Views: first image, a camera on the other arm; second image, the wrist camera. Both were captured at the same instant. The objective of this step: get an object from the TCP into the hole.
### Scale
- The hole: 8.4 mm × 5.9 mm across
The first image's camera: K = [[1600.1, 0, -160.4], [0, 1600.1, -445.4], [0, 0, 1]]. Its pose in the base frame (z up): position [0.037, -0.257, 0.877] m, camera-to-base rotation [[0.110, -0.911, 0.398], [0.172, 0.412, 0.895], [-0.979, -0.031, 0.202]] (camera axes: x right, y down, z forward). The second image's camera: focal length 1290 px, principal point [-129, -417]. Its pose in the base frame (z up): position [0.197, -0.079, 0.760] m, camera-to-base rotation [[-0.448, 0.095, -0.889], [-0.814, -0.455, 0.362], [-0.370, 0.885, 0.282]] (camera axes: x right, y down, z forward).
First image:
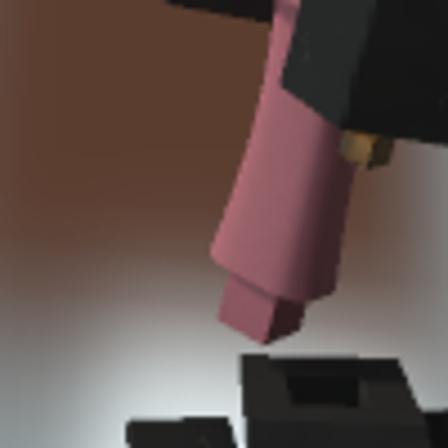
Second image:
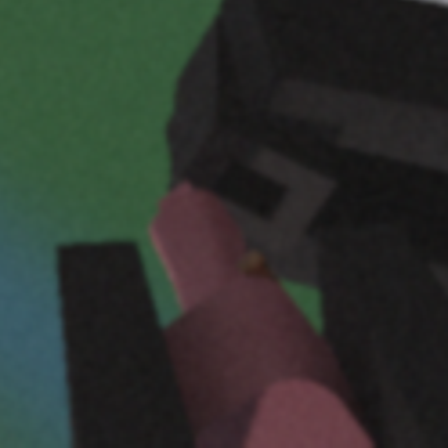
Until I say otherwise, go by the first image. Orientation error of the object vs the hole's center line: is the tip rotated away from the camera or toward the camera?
Away
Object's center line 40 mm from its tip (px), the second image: [268, 428]
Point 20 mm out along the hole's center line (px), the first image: [307, 147]
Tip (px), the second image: [188, 212]
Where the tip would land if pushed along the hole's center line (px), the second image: [188, 195]

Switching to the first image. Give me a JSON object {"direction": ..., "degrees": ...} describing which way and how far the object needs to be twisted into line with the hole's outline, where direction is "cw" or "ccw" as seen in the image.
{"direction": "ccw", "degrees": 30.1}
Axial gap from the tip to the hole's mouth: 3.1 mm
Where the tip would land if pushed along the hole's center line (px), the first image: [261, 362]
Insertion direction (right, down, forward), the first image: [0.04, 0.98, -0.17]
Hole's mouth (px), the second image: [250, 190]

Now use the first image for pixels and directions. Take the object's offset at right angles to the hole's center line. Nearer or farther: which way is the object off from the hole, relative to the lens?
Farther
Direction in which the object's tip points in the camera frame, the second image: [0.04, -0.06, 1.00]
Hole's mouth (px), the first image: [326, 387]

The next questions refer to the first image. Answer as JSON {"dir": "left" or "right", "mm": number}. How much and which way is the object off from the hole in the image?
{"dir": "left", "mm": 5.5}

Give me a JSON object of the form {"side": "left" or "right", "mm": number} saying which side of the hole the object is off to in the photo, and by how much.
{"side": "left", "mm": 5.5}
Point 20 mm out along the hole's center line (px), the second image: [252, 314]

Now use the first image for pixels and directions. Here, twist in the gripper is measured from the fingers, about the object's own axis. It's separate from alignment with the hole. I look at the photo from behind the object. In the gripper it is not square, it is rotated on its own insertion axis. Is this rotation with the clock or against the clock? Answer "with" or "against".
against

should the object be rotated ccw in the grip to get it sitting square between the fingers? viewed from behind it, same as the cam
no

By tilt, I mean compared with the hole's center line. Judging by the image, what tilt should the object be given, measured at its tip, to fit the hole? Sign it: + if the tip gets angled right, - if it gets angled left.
18.3°

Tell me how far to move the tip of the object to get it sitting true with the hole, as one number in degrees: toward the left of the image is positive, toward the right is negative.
-18.3°
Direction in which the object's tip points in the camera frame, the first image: [-0.25, 0.97, 0.00]

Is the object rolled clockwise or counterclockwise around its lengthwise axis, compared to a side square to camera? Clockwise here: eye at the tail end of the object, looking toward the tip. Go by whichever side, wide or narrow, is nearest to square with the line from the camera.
Clockwise
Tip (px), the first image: [258, 326]

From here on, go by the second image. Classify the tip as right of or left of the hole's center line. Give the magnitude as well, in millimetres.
Left, 7.9 mm

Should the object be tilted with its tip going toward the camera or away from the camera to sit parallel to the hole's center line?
Toward

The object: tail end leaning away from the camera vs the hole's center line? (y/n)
No
